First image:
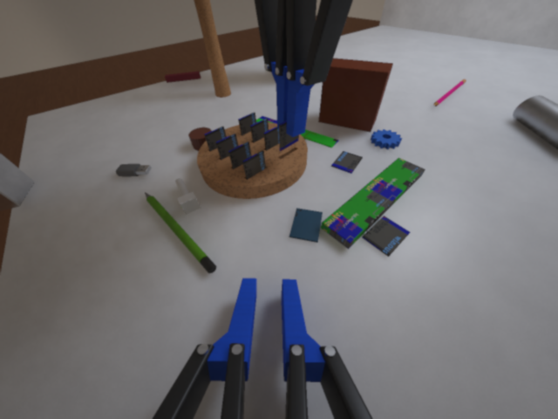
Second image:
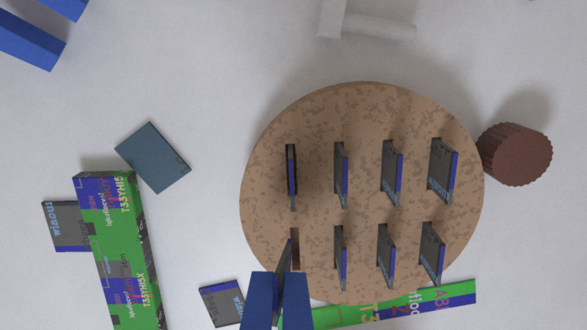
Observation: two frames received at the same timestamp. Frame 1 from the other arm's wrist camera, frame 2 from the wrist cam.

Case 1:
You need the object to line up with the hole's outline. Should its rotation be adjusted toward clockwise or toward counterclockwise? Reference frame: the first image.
It should be adjusted toward counterclockwise.

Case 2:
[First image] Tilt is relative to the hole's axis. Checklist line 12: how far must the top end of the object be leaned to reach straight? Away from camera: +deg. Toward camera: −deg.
11°

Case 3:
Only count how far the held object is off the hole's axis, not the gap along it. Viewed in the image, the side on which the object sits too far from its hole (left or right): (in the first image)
Right

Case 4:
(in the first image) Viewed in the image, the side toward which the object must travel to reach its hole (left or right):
Left

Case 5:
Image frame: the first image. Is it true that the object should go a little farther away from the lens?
Yes
